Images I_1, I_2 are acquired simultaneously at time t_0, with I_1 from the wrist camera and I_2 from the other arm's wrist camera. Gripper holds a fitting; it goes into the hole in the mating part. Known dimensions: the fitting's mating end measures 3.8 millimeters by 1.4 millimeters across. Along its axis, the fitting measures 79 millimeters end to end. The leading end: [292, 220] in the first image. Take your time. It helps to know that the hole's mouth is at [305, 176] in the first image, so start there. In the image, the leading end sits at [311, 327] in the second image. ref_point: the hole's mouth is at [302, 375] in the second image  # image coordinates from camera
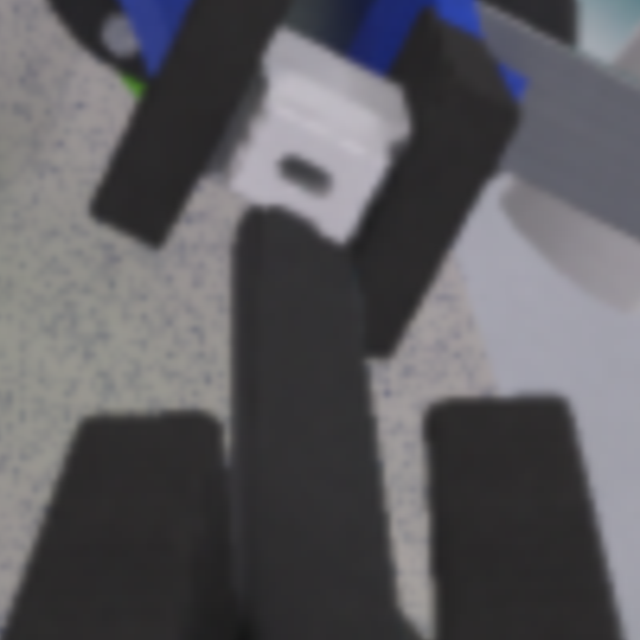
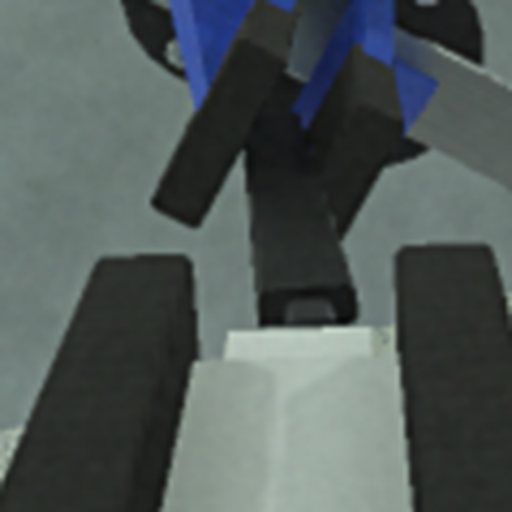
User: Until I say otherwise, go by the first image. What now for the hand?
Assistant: Tilt the fitting's back end 8 deg toward the top of the picture, pivoting on its leading end. Move the fitting 0.9 mm to the right and 0.8 mm toward the top of the picture. Then slide it straight in.

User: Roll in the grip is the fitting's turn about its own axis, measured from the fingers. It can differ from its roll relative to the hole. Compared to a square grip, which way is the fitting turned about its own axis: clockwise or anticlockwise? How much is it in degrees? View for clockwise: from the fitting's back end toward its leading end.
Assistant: Clockwise, 31 deg
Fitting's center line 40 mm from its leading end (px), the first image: [310, 530]
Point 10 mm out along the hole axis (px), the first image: [304, 209]
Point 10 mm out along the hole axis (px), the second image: [306, 311]
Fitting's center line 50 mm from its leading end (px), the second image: [281, 175]
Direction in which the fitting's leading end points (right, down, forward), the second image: [0.10, 0.13, -0.99]
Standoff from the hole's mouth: 9.7 mm
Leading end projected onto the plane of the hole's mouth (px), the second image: [309, 390]
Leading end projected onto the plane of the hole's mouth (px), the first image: [293, 188]

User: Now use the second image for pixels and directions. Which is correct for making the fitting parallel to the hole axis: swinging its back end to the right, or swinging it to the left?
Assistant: Right

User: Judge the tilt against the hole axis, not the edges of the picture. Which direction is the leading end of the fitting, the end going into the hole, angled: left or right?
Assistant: right
